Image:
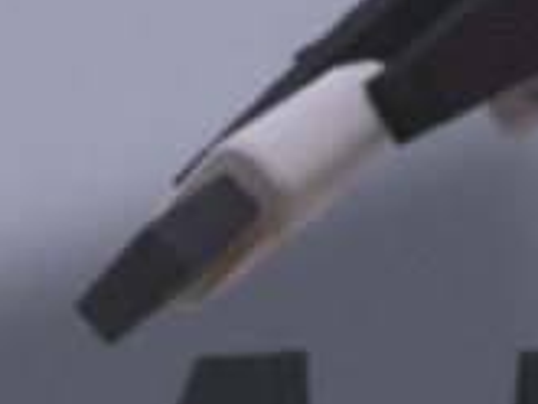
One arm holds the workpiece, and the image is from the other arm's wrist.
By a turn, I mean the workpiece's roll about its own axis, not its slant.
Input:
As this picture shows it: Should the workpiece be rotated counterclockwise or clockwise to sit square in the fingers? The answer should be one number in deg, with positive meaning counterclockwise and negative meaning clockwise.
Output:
-16

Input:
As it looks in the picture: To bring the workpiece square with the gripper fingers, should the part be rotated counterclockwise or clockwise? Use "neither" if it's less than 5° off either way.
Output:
clockwise

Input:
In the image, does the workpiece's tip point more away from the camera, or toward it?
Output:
toward
